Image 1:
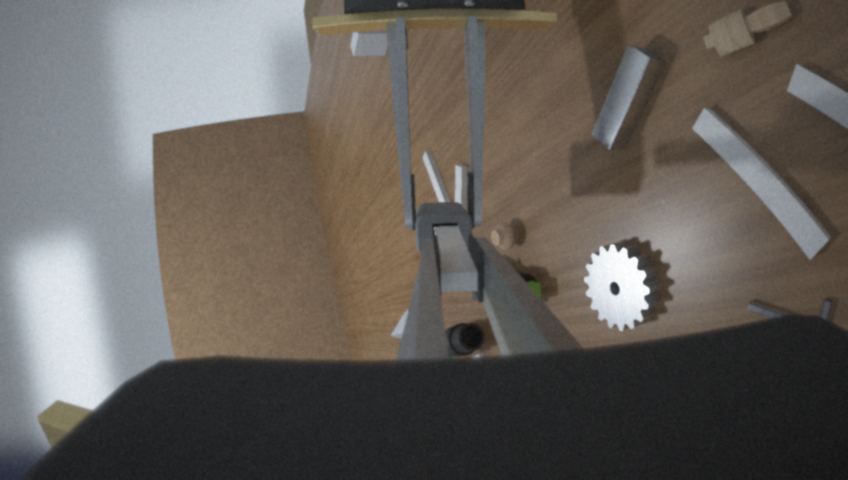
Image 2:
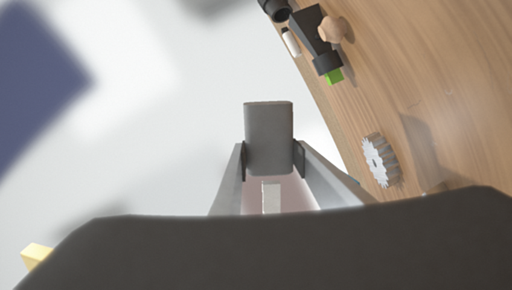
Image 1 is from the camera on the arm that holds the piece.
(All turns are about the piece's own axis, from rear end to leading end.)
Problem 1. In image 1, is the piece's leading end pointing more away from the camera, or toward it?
Away
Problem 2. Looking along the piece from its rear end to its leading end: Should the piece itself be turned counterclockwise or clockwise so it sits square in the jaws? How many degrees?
0°
